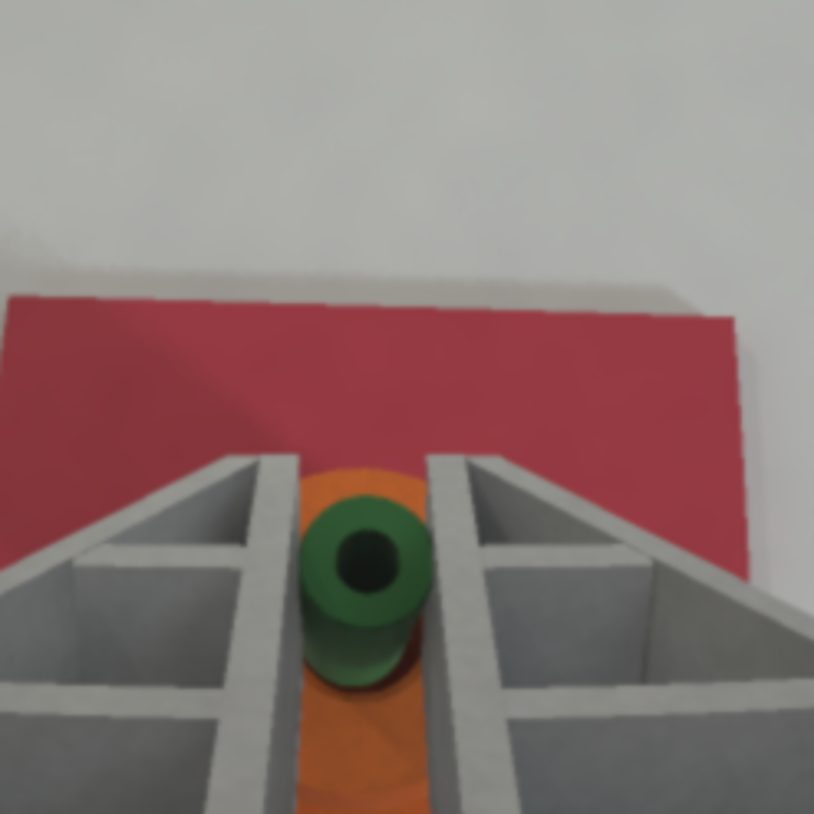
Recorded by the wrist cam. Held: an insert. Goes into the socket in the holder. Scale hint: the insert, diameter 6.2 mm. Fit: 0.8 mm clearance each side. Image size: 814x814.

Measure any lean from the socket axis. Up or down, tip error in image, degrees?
Up 3°
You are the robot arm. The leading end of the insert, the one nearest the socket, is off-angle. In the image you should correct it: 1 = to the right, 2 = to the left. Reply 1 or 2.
1
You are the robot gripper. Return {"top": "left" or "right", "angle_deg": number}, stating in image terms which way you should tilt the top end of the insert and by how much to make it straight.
{"top": "left", "angle_deg": 2}
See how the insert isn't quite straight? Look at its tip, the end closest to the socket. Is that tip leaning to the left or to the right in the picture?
Left
